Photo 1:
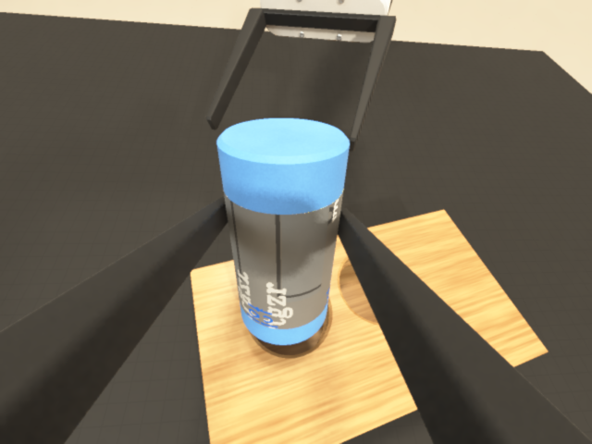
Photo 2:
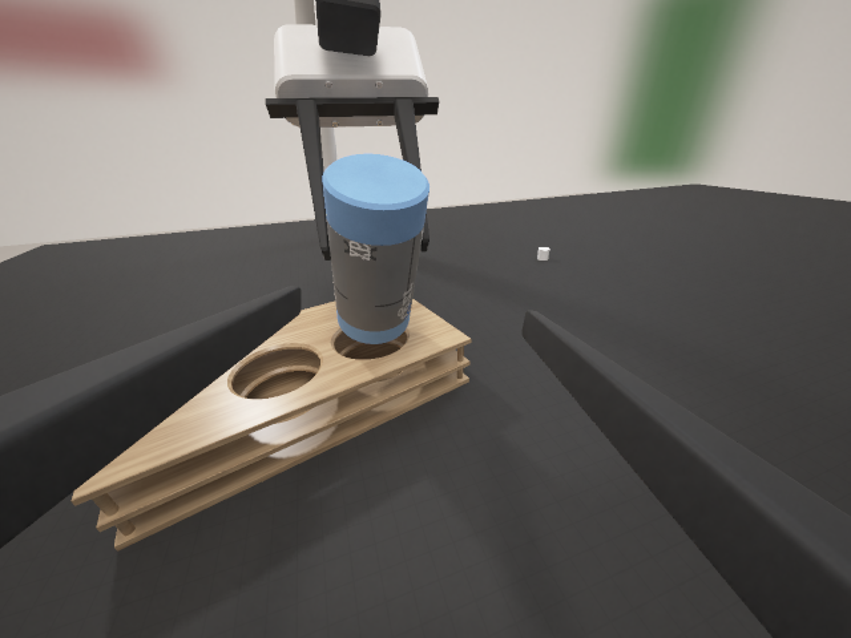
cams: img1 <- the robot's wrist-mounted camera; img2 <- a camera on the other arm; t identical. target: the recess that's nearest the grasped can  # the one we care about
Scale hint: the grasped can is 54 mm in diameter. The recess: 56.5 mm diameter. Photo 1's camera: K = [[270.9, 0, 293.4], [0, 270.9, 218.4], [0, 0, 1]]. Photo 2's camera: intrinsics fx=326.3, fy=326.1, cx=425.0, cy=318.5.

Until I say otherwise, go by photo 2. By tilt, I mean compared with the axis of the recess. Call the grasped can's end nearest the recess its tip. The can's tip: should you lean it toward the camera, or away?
toward
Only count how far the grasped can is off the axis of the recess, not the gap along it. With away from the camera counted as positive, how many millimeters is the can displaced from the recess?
2.7 mm
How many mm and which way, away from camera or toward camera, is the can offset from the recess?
2.7 mm away from the camera.
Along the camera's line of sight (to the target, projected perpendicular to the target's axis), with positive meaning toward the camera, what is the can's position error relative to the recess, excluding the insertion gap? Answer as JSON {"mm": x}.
{"mm": -2.7}
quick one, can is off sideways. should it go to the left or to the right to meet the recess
to the left
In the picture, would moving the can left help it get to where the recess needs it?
Yes
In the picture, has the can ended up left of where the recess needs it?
No
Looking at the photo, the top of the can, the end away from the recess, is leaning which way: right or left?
right
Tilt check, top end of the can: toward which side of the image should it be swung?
Left
